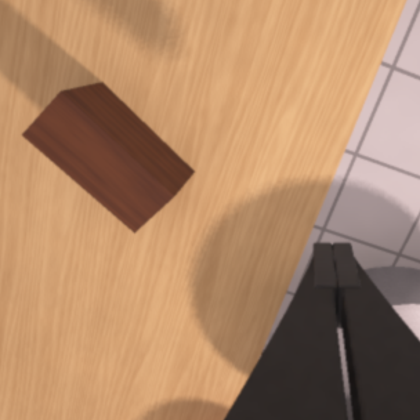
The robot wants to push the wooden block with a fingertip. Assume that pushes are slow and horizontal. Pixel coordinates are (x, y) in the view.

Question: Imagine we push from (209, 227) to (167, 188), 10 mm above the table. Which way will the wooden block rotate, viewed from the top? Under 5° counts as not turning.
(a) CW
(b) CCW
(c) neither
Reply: c
